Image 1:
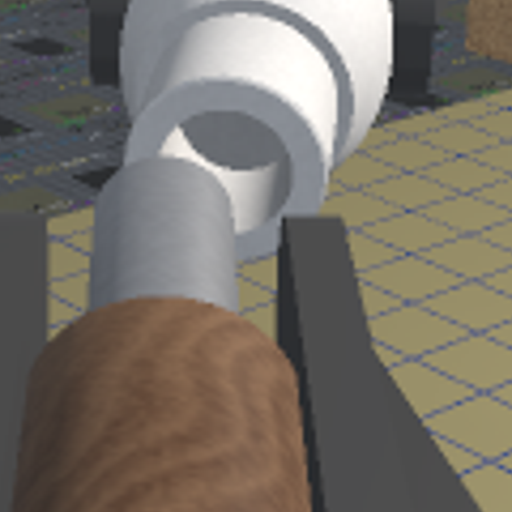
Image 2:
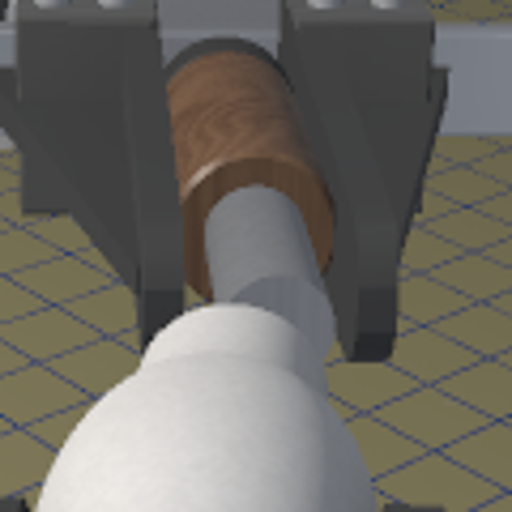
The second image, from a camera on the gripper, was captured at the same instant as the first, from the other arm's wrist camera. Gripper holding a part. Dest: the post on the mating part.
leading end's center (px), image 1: (225, 172)
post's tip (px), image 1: (163, 219)
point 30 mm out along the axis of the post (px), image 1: (165, 62)
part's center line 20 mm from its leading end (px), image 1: (249, 76)
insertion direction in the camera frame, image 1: [0.00, 0.47, -0.88]
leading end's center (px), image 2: (232, 394)
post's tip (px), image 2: (278, 330)
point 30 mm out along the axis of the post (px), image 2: (314, 478)
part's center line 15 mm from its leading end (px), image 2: (219, 472)
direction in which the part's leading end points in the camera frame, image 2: [0.07, -0.48, 0.88]
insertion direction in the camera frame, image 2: [-0.06, -0.47, 0.88]
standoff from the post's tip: 11 mm
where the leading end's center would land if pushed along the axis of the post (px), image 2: (223, 345)
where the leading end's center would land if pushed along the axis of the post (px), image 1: (228, 236)
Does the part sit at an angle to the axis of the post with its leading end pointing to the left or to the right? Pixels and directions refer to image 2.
right
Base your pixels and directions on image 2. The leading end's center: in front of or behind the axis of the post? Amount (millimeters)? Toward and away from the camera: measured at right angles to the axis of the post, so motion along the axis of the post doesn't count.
0 mm
